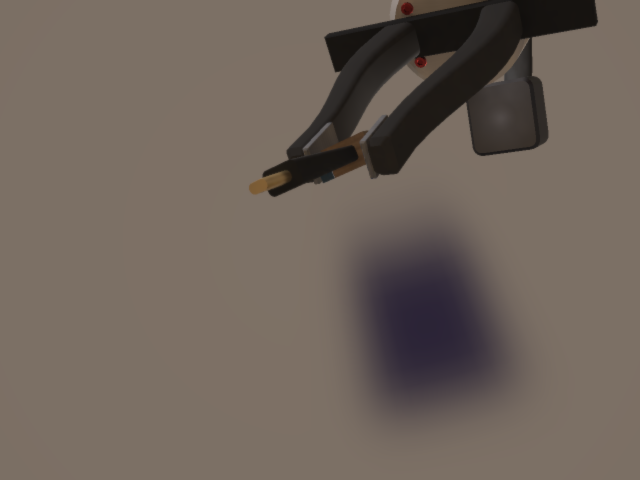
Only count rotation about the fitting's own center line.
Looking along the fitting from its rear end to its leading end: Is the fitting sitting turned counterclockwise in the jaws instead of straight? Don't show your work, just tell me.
No
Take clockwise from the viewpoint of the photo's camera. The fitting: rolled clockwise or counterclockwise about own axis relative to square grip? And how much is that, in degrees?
Counterclockwise, 16°
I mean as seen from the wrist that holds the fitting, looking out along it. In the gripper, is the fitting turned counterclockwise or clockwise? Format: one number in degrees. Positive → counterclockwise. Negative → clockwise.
-16
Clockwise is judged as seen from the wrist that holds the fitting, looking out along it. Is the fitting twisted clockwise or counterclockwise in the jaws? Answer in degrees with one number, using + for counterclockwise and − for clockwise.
-16
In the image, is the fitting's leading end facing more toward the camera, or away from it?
Toward
